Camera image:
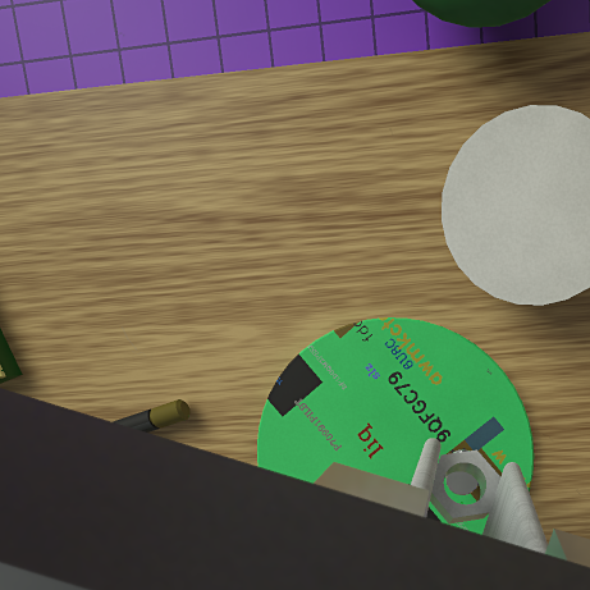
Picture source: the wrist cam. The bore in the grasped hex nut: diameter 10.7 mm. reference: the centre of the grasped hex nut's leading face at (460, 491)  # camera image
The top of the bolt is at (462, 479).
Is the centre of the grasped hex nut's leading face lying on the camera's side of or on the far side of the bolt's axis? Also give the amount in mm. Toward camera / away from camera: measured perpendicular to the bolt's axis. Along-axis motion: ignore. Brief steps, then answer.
Leading end at (460, 491), bolt at (462, 479)
Gap along the axis ≈ 17.4 mm
Pushed straight on, it lands at (461, 473)
Its miss has a component of 6.5 px towards the camera
Scale that way ≈ 3.31 px/mm
Offset = 6.5 / 3.31 = 2.0 mm
=> 2.0 mm to the camera's side

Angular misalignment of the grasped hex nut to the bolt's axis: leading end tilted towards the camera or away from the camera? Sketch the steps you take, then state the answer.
Leading end at (460, 491)
10 mm back along its center line: (466, 481)
If it were straight, that would be at (459, 503)
The difference has a component of 20.1 px towards the camera
At about 3.95 px/mm, that's 20.1 / 3.95 = 5.1 mm
Its tail end leans asin(5.1 / 10) = 31° that way, so its leading end points away from the camera
=> away

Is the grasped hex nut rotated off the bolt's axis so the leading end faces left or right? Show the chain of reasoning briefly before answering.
Leading end at (460, 491)
10 mm back along its center line: (466, 481)
If it were straight, that would be at (459, 503)
The difference has a component of 5.5 px right
At about 4.11 px/mm, that's 5.5 / 4.11 = 1.3 mm
Its tail end leans asin(1.3 / 10) = 7° that way, so its leading end points left
=> left

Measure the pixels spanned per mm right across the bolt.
3.4

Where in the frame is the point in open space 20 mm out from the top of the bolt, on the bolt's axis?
(461, 501)
